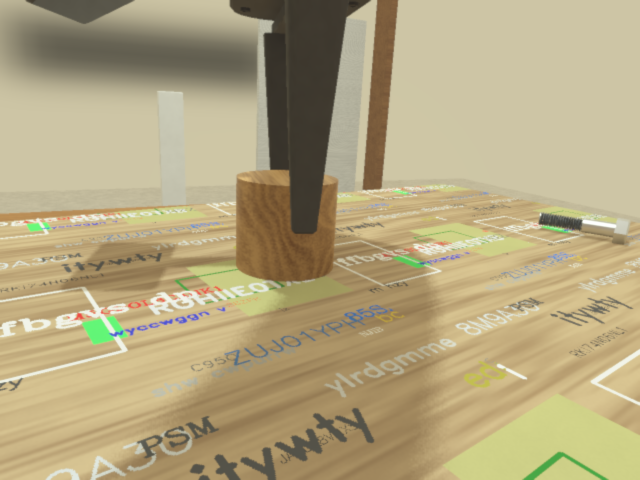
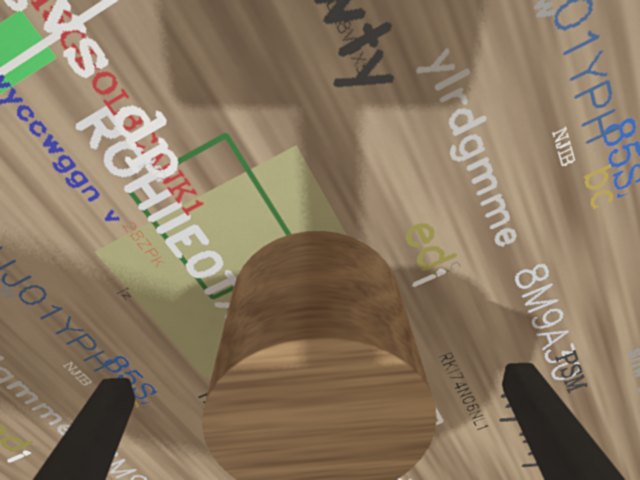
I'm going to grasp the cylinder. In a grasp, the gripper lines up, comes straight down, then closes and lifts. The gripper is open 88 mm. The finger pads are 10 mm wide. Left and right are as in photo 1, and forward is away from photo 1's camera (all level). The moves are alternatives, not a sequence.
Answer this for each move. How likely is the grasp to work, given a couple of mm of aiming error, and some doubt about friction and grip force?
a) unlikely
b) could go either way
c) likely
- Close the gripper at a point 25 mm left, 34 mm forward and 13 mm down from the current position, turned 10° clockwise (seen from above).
a
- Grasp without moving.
c
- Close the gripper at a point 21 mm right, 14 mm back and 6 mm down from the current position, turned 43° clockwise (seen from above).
a
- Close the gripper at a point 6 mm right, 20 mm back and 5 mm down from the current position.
b
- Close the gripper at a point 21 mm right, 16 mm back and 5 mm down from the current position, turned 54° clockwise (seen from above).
a
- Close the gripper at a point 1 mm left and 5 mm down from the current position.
c
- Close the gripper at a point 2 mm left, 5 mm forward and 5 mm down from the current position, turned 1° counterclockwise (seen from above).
c
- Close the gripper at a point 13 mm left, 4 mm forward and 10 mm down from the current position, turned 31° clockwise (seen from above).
c
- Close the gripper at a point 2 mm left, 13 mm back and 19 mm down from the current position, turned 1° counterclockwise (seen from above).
c
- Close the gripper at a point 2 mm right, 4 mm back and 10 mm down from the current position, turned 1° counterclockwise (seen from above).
c
